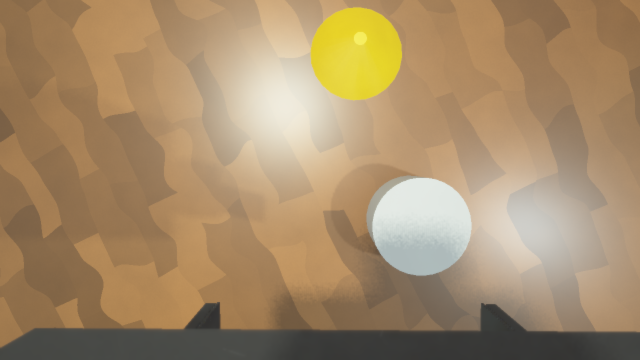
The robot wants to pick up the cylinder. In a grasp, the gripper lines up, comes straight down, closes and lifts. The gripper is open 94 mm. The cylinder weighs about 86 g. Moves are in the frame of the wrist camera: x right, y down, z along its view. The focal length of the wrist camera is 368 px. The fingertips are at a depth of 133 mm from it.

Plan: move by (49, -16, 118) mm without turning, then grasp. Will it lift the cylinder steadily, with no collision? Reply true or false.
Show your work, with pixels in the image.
Open fingertips: (339, 231) and (477, 232)
Their height above the table: 7 mm
Way in: clear.
The fingers overlap it by 27 mm from their tips.
Width at the pads: 59 mm
Once gripped, the pads press on it head-on.
Weight: about 86 g
Center of mass: (415, 222), 8 mm horizontally from the middle of where it's gripped
The pads can hold that.
Answer: true

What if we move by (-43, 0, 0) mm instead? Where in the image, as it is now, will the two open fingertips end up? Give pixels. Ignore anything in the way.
(103, 321) and (361, 323)

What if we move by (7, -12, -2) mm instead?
(237, 290) and (501, 292)
